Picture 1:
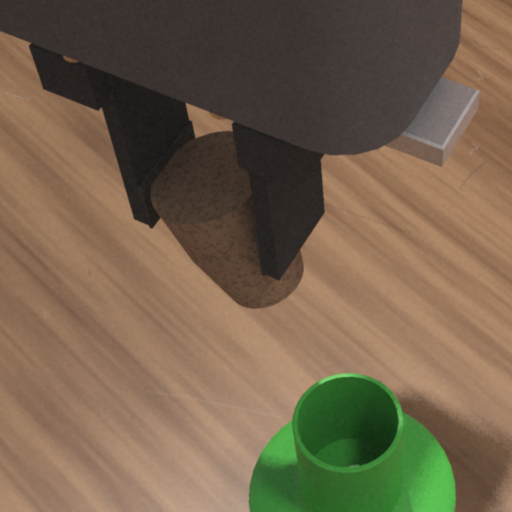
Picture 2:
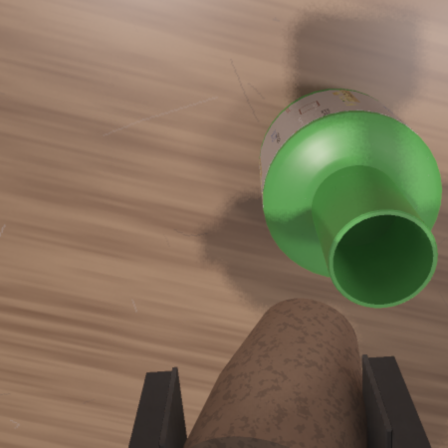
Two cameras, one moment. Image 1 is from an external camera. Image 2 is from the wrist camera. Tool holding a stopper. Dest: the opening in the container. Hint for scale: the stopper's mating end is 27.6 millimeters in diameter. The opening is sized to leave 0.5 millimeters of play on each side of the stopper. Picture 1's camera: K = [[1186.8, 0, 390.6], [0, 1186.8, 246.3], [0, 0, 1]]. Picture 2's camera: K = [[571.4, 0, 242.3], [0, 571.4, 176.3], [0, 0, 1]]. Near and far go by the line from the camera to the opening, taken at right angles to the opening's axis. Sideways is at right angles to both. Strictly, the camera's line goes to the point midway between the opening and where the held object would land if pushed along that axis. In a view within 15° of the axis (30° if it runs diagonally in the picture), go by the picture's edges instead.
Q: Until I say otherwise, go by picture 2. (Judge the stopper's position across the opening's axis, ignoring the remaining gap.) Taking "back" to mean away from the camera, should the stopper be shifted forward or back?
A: back
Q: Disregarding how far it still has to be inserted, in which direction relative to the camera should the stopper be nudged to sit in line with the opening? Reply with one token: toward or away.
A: away
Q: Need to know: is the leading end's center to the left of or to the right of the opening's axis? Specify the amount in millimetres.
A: left, 23.3 mm
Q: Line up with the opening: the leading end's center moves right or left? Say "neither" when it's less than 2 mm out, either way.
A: right
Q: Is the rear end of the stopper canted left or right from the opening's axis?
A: left
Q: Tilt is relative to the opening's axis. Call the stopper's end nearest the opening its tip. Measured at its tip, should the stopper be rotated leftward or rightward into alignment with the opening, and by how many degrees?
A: Leftward, 16.1°
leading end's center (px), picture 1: (265, 276)
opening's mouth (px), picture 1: (347, 420)
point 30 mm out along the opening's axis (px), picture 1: (344, 367)
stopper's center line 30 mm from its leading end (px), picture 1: (222, 201)
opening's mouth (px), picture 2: (382, 260)
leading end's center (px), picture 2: (306, 340)
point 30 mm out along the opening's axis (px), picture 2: (412, 320)
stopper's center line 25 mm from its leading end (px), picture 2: (282, 436)
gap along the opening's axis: 45.5 mm
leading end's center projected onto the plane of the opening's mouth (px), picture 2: (289, 244)
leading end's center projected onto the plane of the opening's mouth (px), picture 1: (279, 364)
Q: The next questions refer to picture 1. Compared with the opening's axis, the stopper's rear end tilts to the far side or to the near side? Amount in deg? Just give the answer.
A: far side, 6.1°
